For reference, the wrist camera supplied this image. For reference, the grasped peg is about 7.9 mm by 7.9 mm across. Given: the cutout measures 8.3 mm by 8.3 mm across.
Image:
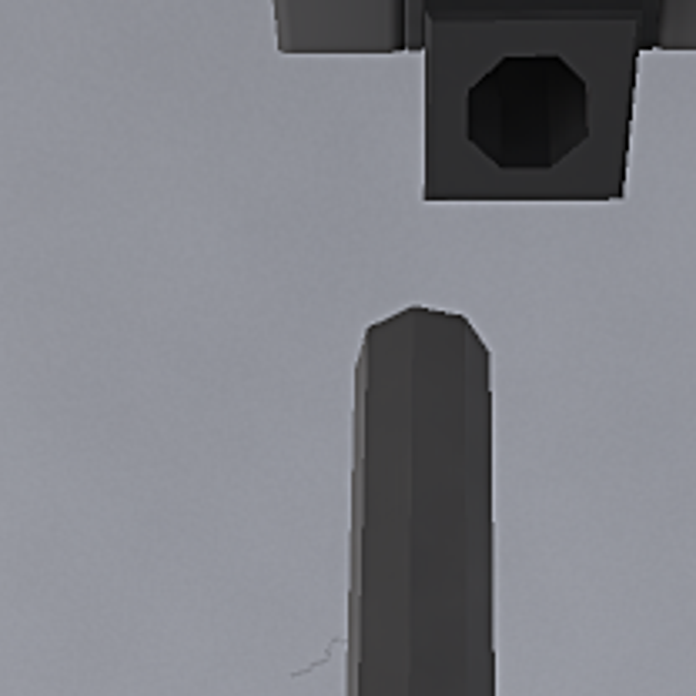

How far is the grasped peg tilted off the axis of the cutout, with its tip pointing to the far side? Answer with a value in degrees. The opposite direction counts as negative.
0
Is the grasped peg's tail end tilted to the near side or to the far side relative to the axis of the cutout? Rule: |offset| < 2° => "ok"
ok
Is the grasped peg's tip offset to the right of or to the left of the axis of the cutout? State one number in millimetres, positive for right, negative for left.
-7.1
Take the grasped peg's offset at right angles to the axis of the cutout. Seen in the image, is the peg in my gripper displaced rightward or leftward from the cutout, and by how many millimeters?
Leftward, 7.1 mm
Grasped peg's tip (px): (422, 361)
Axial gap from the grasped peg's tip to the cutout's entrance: 23.3 mm
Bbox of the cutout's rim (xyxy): [466, 55, 591, 168]
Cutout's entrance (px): (528, 113)
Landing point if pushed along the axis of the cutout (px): (424, 116)
